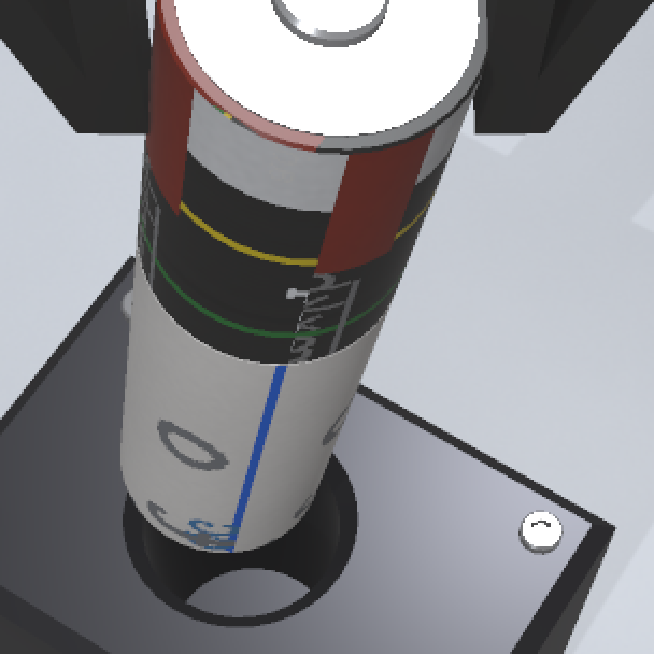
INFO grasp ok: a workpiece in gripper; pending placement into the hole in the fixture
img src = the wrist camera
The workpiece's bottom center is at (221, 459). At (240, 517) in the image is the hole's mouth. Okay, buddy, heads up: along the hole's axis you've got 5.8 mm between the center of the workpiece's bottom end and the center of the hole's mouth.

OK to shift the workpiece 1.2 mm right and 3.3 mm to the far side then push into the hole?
Not yet. That move goes the wrong way. Swing the workpiece's top 8° left and 5° to the far side, pivoting on its bottom. Move the workpiece 1.2 mm right and 3.3 mm to the near side. Then push it straight in.
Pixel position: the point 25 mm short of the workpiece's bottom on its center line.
(250, 335)
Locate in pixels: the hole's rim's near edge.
(250, 609)
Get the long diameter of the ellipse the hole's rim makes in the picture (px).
199
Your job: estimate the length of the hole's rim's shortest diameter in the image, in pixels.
180
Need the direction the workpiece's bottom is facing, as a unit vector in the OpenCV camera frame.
[-0.14, 0.28, 0.95]
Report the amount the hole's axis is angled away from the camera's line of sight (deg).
25
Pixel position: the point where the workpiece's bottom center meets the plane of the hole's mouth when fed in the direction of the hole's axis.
(224, 487)
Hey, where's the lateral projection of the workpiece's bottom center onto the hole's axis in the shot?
(237, 490)
